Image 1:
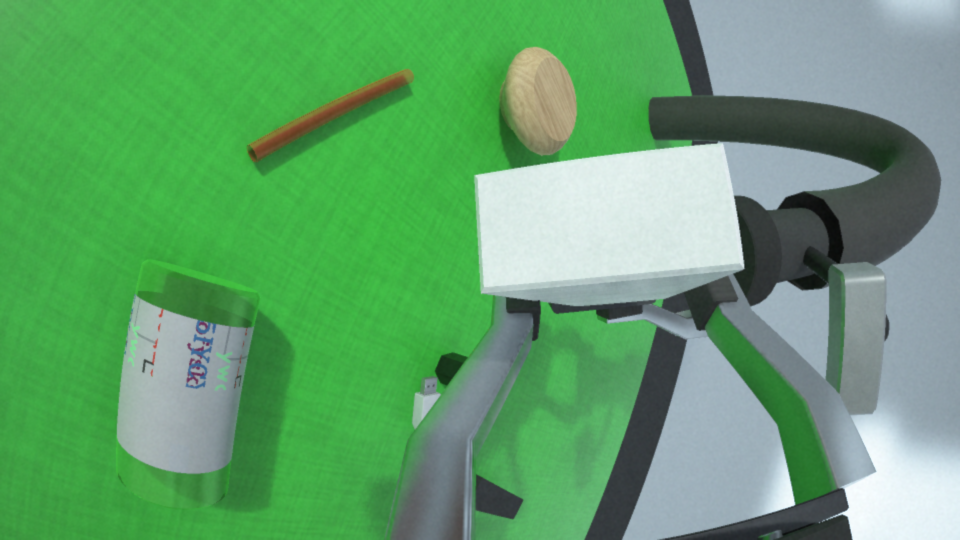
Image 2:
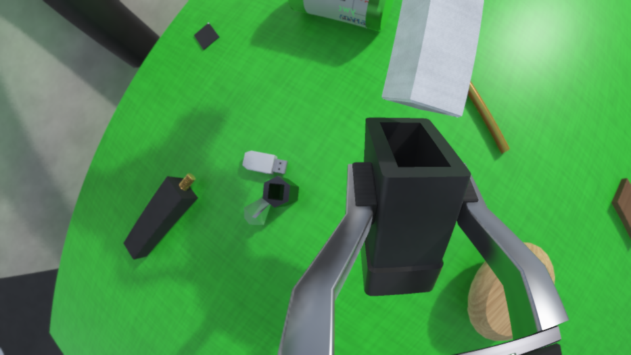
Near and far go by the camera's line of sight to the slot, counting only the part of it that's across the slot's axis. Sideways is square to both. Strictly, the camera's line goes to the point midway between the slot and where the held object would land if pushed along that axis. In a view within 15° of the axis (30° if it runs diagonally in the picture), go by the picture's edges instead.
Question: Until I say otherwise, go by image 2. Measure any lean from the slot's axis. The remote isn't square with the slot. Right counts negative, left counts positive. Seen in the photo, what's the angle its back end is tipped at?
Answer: -8°
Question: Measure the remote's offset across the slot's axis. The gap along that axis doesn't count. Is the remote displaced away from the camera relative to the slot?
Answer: No
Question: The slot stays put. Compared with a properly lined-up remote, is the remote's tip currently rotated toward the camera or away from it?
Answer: The tip is rotated 20° toward the camera.
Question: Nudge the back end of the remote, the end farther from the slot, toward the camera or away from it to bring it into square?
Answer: Toward the camera
